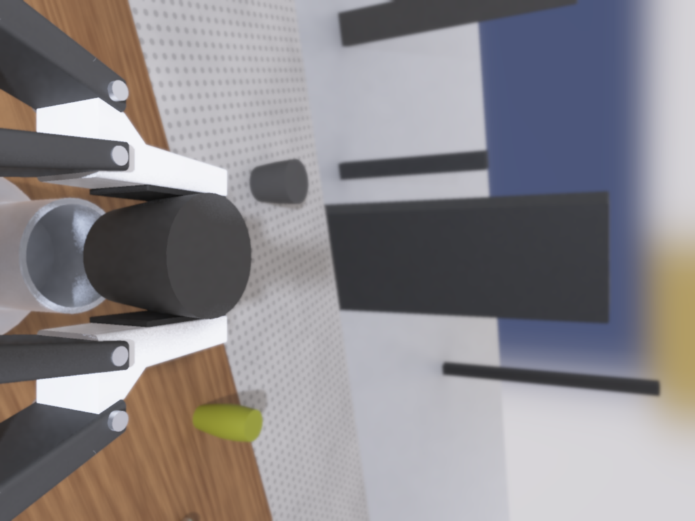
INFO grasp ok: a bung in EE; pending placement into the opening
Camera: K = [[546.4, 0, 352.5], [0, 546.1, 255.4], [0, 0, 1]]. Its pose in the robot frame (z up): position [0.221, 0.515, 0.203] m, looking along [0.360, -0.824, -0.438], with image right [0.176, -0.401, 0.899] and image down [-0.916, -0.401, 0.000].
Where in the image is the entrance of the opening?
[76, 255]
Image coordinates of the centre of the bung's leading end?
[124, 255]
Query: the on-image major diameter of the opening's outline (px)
103
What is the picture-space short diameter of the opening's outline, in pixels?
92
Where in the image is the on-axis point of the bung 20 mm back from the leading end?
[174, 255]
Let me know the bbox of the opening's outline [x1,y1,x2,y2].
[26, 204, 119, 307]
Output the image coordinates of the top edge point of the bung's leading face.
[124, 208]
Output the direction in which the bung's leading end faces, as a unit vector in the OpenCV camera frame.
[-0.90, 0.00, 0.44]
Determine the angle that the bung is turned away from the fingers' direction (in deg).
90
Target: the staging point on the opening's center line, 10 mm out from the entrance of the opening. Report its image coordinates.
[98, 255]
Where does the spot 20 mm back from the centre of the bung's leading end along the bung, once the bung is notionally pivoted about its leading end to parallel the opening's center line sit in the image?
[174, 255]
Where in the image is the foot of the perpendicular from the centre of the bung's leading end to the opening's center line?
[124, 255]
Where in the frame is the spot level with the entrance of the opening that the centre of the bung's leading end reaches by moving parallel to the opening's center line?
[76, 255]
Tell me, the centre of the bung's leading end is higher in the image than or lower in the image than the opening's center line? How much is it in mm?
0 mm
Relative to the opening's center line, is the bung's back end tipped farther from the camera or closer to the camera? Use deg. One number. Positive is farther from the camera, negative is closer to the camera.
0
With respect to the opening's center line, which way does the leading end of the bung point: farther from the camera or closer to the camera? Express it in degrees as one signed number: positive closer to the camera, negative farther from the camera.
0
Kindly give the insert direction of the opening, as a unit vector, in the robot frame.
[0.00, 0.00, -1.00]
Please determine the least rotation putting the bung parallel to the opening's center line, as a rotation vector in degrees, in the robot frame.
[0, 0, 0]
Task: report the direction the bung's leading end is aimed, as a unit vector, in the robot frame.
[0.00, 0.00, -1.00]
